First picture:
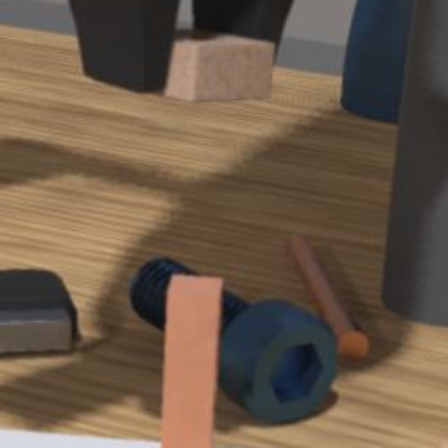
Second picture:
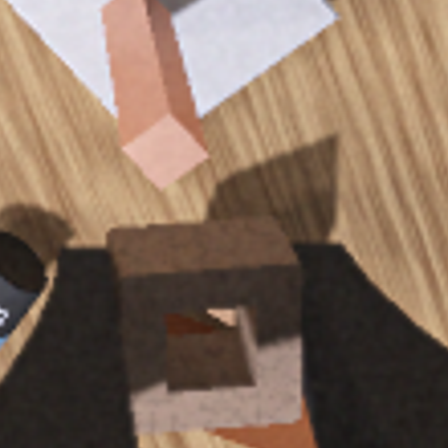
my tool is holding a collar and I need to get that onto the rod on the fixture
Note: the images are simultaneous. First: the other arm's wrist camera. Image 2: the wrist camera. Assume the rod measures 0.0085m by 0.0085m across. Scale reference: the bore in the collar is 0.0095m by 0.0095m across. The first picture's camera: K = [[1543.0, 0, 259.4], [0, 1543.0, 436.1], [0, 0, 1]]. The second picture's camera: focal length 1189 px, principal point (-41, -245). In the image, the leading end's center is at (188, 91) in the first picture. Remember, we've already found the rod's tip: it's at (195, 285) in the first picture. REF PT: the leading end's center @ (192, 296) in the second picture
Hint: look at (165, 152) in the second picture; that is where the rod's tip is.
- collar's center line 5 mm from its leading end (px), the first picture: (191, 59)
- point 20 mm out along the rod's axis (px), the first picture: (201, 168)
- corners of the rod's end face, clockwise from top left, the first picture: (172, 274), (223, 278), (219, 295), (167, 291)
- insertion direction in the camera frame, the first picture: [-0.07, 0.90, 0.43]
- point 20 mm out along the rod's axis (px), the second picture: (186, 248)
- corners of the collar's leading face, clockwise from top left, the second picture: (105, 226), (277, 214), (276, 365), (108, 377)
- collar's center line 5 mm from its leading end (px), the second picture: (203, 327)
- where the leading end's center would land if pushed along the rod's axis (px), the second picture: (158, 134)
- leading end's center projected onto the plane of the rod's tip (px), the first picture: (179, 281)
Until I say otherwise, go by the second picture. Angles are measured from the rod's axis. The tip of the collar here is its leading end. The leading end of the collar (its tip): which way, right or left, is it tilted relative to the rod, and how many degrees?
Left, 6°
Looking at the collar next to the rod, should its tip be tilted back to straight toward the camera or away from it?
Its tip should be tilted back toward the camera.
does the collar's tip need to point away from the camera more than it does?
no
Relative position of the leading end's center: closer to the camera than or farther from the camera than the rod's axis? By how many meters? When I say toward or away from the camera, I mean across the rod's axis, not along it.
closer, 0.0029 m
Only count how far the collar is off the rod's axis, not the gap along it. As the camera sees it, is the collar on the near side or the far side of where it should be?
the near side
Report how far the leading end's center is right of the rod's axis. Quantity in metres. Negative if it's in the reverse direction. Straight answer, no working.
-0.0005
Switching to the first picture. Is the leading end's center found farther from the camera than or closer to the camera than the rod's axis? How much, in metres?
farther, 0.0012 m
